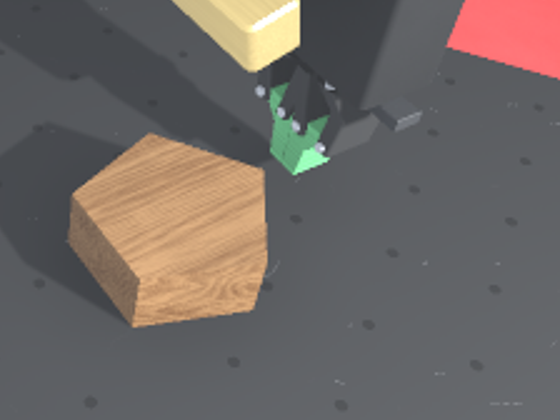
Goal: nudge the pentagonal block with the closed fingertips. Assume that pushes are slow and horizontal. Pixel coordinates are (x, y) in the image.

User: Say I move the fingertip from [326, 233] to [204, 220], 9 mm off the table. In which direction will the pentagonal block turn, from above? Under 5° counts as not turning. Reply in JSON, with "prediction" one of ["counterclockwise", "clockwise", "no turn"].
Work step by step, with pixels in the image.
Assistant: In the image, it goes mostly left.
The center of mass is at [173, 230]. Projected to the push's height, it's at [171, 240].
The push's line passes above the center of mass.
Pushing left, above the center of mass, turns it counterclockwise.
Answer: {"prediction": "counterclockwise"}
